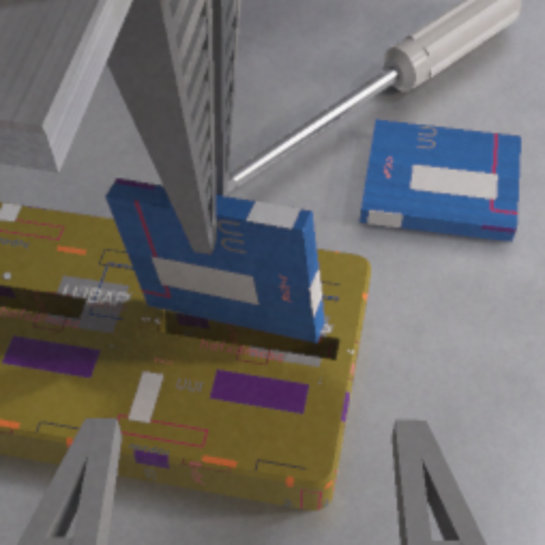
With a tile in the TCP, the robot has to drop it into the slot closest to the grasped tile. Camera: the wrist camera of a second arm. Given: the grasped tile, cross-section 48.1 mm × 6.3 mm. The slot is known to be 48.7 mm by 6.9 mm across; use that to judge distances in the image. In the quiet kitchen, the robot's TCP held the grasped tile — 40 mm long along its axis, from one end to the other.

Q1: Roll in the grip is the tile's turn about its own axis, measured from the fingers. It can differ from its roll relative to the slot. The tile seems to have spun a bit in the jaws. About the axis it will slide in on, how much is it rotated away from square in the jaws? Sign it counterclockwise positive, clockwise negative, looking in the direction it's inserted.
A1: -8°
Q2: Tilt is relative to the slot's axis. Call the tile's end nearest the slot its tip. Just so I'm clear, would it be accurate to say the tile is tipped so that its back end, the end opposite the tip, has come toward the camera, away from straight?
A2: No
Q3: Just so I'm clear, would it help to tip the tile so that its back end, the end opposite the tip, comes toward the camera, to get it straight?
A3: Yes
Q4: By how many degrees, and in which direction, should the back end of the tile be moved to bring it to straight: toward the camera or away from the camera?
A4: 5°, toward the camera
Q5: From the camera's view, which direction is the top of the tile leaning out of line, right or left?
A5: Left
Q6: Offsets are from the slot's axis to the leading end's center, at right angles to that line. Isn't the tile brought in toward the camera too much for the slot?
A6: No
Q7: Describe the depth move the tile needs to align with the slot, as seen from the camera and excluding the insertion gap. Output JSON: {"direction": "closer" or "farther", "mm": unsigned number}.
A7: {"direction": "closer", "mm": 2.3}
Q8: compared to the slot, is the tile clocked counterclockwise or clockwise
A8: clockwise
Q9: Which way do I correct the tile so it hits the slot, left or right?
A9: right
